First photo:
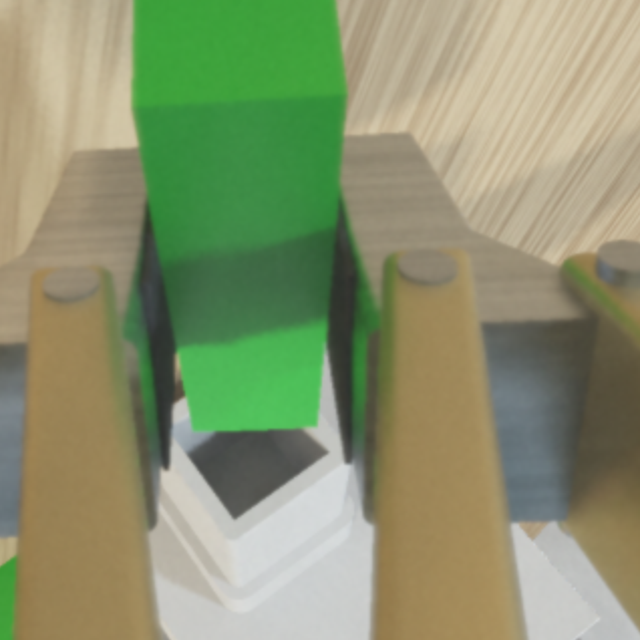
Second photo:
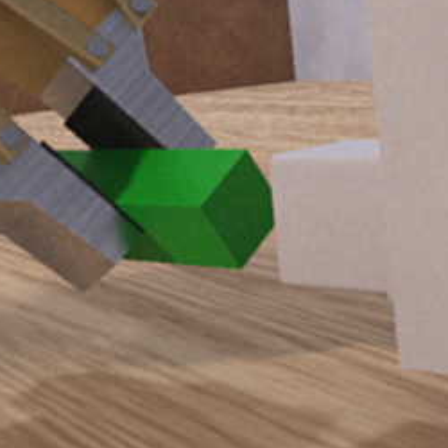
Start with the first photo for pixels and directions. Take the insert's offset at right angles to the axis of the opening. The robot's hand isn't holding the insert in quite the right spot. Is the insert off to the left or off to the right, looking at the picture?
It's off to the right.
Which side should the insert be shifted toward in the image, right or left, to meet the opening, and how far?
Left, 1.3 mm
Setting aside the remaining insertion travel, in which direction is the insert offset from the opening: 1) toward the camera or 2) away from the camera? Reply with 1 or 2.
2
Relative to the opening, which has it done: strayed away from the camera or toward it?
away
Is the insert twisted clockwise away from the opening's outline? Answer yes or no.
Yes
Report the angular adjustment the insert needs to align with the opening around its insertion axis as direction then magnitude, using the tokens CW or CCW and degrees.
CCW 34
